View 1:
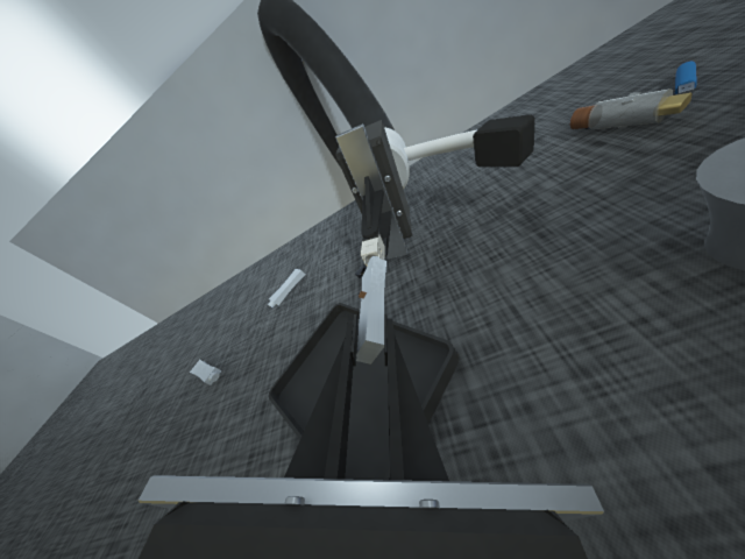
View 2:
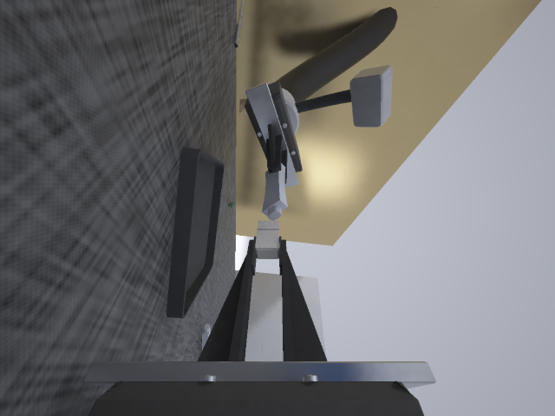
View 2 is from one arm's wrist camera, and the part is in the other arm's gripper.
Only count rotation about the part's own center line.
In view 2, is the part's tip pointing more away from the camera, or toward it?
toward
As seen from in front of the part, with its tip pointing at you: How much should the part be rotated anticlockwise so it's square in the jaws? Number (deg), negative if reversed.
-22.4
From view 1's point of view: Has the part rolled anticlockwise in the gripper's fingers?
no
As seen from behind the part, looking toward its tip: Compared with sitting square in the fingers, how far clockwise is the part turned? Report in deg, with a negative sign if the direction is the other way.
22.4
